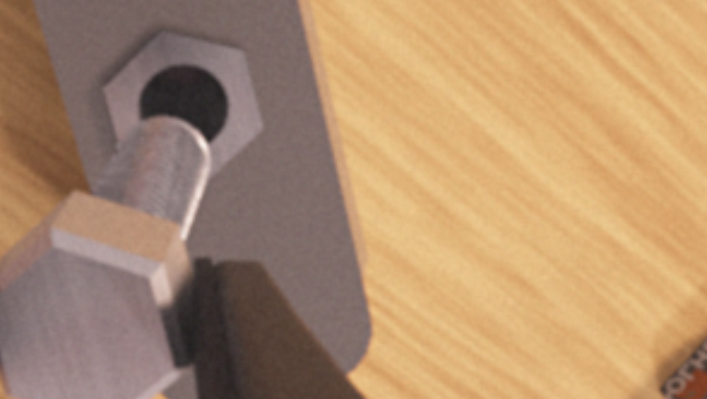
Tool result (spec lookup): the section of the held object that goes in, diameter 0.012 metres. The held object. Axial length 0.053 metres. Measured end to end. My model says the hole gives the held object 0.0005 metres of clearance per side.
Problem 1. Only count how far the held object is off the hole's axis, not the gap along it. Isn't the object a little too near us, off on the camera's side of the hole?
Yes
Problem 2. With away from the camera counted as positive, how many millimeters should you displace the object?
1.3 mm
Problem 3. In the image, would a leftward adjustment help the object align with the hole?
No
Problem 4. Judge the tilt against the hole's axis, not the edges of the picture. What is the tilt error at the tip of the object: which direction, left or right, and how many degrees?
Right, 9.0°
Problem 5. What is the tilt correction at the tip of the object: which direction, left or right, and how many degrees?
Left, 9.0°
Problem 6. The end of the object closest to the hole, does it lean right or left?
It leans right.
